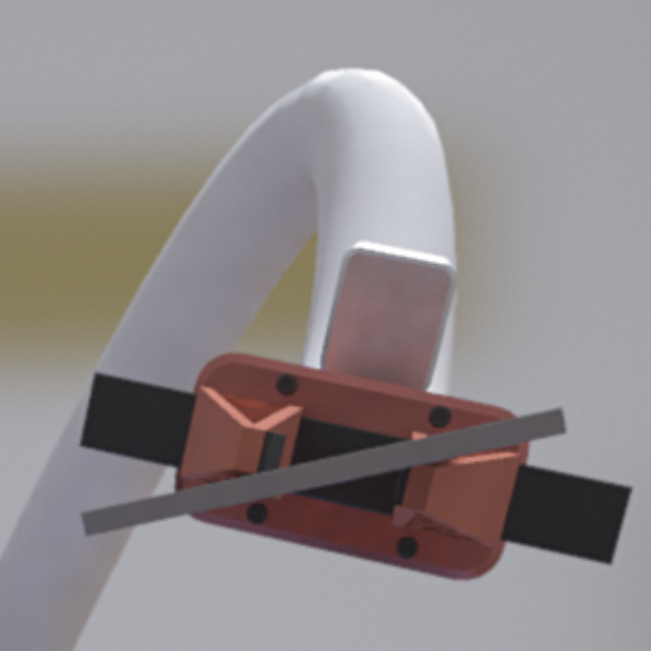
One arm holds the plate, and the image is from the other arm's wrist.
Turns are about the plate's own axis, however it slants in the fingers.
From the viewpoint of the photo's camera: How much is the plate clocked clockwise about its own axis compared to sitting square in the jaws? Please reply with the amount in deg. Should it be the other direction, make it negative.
-25

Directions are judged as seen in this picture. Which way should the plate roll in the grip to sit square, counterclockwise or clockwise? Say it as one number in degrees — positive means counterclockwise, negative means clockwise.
-25

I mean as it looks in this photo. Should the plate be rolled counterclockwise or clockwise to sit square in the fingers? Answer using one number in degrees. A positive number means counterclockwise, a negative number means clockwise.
-25
